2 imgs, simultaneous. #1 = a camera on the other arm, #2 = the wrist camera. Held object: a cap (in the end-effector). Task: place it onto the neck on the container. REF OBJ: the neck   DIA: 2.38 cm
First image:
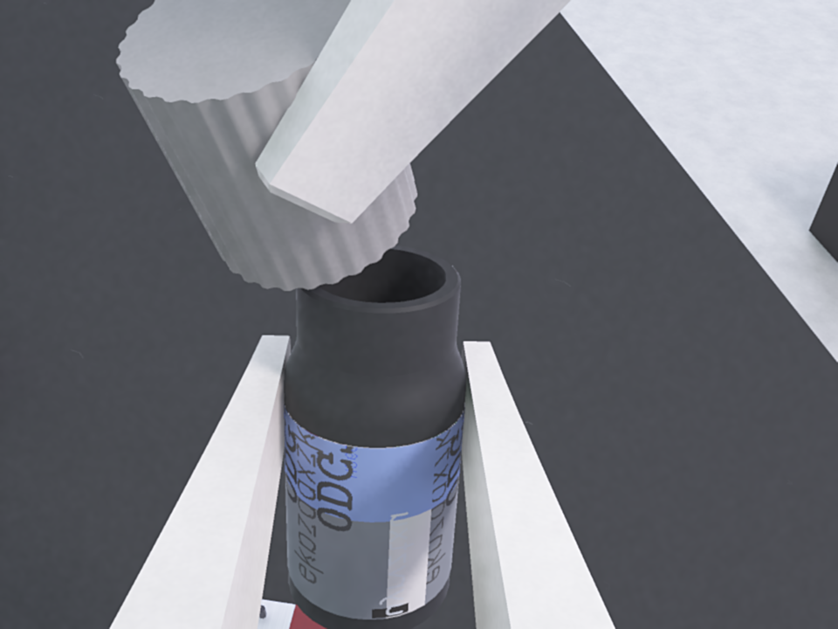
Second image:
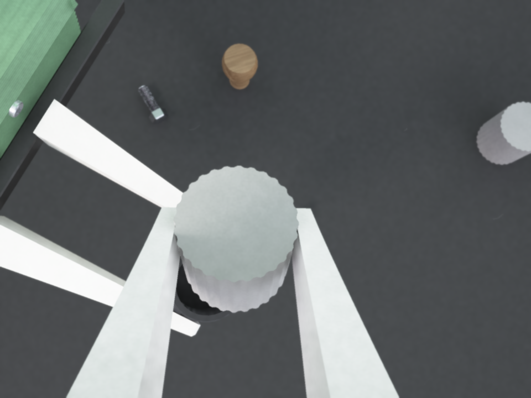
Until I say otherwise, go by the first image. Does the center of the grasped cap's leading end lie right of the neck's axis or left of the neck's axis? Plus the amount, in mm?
left, 9.1 mm

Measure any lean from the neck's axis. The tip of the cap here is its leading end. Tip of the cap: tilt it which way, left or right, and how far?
15.5° to the left

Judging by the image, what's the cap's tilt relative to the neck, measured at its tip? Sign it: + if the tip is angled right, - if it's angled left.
15.5°

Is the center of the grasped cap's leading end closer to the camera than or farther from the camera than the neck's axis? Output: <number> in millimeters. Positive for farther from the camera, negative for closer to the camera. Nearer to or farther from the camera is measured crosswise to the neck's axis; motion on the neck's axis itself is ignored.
2.3

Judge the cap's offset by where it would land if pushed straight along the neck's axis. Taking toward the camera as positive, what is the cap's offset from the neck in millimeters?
-2.3 mm

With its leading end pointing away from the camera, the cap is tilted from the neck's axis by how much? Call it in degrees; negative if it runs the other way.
23.7

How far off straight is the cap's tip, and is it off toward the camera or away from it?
23.7°, away from the camera

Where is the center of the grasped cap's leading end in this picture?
(315, 211)

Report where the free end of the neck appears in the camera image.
(378, 273)

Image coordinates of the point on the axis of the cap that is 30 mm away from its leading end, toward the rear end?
(240, 24)

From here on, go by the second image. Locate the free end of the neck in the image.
(208, 282)

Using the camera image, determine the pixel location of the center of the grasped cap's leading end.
(236, 261)

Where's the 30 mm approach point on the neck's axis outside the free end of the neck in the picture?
(232, 301)

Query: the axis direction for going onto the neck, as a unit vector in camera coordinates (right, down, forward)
[-0.30, 0.00, 0.95]

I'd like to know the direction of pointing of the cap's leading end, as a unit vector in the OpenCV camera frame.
[-0.05, 0.42, 0.91]

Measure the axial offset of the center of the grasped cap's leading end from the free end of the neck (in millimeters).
8.4 mm

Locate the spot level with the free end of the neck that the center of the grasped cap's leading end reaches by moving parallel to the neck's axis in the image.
(229, 258)

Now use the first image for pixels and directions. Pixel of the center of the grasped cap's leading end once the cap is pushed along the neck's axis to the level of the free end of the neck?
(316, 265)

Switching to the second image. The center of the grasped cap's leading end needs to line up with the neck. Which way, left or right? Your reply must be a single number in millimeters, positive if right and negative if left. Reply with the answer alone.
-6.3

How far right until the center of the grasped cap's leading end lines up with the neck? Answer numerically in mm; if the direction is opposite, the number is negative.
-6.3
